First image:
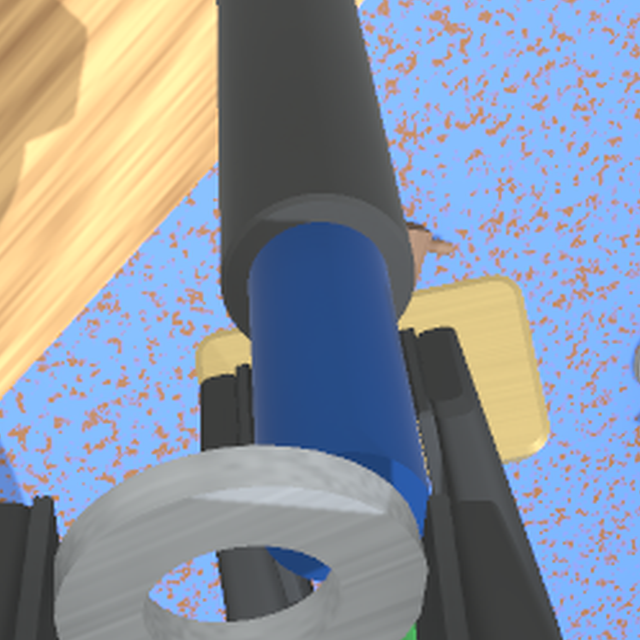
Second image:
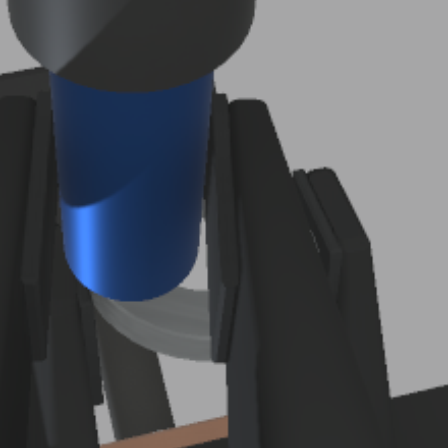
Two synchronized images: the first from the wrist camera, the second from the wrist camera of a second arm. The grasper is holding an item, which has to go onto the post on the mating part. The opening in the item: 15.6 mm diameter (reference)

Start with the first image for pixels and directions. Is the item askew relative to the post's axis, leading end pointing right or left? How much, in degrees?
left, 5°
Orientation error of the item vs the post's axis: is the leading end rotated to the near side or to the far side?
near side
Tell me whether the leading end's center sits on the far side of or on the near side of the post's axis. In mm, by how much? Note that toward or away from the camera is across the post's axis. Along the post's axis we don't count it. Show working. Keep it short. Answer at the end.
Leading end at [237, 565], post at [345, 520]
Gap along the axis ≈ 9.5 mm
Pushed straight on, it lands at [235, 487]
Its miss has a component of 40.3 px to the near side
Scale that way ≈ 8.82 px/mm
Offset = 40.3 / 8.82 = 4.6 mm
Answer: near side, 4.6 mm
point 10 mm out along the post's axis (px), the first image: [355, 603]
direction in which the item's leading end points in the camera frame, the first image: [-0.10, -0.74, 0.67]
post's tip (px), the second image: [131, 240]
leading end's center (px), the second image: [200, 240]
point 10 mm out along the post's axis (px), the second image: [131, 285]
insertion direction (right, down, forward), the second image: [0.00, -0.69, -0.73]
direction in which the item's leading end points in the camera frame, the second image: [0.05, -0.81, -0.59]
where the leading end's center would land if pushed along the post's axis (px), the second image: [204, 196]
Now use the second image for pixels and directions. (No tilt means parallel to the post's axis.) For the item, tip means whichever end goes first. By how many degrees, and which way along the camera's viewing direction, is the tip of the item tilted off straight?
11° away from the camera
